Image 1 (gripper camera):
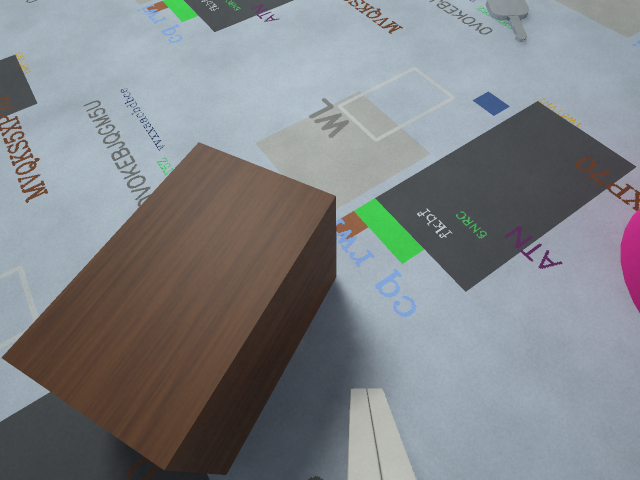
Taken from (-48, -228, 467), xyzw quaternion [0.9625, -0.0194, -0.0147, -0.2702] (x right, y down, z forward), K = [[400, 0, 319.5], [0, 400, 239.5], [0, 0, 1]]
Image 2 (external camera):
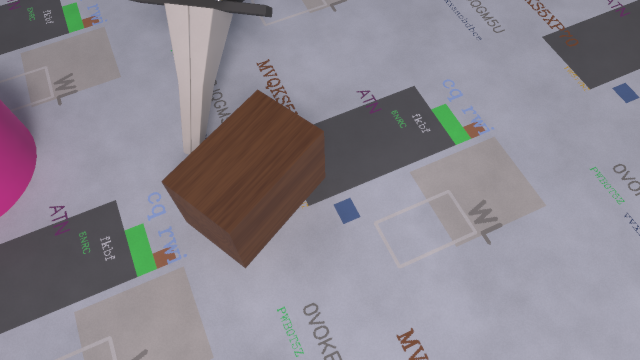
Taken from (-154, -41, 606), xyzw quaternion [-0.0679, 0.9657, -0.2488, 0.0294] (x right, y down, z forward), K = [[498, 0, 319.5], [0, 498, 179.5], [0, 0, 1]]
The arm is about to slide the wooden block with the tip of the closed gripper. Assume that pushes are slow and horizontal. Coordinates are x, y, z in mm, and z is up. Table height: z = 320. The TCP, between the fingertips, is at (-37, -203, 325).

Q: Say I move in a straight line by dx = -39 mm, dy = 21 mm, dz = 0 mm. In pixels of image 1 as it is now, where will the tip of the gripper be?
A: (252, 339)

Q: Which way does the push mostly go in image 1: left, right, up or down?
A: left

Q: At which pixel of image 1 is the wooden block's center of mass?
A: (212, 306)

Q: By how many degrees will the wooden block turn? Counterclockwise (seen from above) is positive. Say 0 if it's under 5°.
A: 0

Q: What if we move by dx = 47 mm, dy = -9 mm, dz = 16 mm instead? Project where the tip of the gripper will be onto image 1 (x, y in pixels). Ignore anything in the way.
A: (535, 414)
